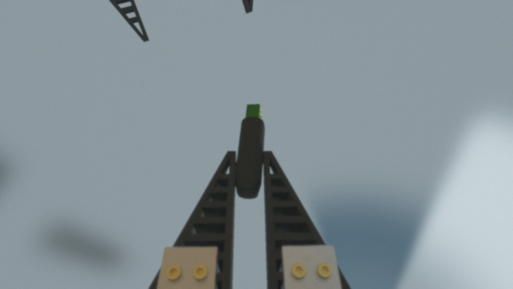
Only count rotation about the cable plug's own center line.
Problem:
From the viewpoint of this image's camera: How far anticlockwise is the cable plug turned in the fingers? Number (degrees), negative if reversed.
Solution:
9
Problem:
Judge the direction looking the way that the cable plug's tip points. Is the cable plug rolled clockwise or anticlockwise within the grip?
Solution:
anticlockwise
